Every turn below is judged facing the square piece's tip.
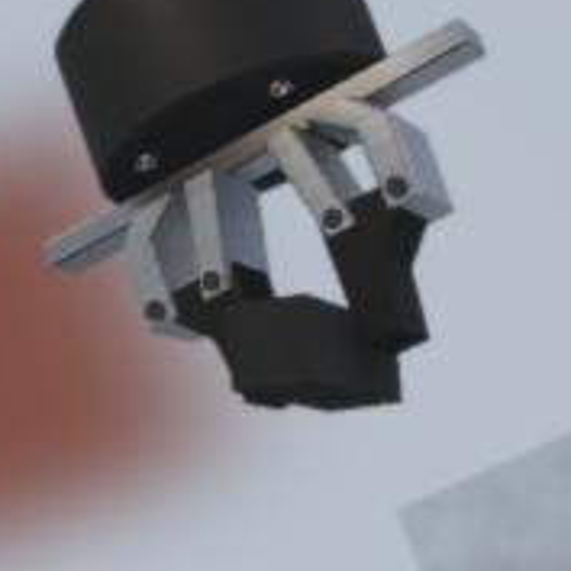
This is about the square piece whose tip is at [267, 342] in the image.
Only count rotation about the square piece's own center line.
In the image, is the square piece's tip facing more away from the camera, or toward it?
Toward
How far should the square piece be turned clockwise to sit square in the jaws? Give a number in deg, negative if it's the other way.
-17
